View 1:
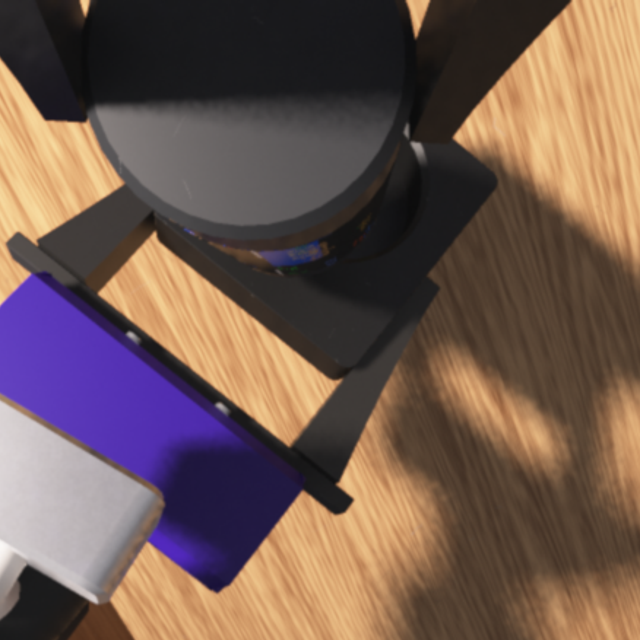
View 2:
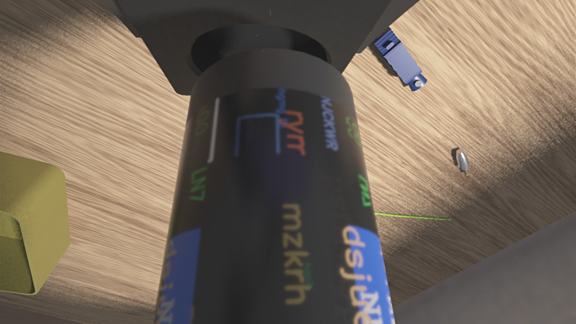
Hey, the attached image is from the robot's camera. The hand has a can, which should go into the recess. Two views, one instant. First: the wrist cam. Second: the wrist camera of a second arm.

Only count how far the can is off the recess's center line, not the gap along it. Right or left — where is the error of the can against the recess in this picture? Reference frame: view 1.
Left

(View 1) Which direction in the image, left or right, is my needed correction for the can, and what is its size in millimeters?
Right, 12.0 mm

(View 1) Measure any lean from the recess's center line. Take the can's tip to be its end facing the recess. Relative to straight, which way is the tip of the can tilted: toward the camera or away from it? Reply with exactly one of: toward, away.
away

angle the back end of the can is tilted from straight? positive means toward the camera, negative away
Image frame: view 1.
+19°

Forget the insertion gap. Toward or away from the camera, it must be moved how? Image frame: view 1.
Away from the camera

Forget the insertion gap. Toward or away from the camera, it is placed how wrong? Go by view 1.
Too much toward the camera
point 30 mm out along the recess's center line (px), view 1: (359, 124)
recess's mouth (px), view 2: (260, 68)
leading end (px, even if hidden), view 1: (292, 184)
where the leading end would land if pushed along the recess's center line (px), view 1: (279, 223)
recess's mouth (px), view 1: (339, 172)
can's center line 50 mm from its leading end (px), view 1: (276, 143)
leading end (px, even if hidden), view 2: (272, 108)

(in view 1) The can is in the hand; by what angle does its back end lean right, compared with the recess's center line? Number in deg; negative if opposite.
-6

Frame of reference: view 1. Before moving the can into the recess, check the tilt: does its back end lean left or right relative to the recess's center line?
left
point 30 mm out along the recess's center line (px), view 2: (259, 134)
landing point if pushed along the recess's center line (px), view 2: (273, 32)

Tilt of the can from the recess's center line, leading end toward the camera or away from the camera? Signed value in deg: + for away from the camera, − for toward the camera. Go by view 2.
20

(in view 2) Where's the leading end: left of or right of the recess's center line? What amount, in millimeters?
right, 5.0 mm

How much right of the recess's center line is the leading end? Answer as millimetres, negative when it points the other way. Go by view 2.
5.0
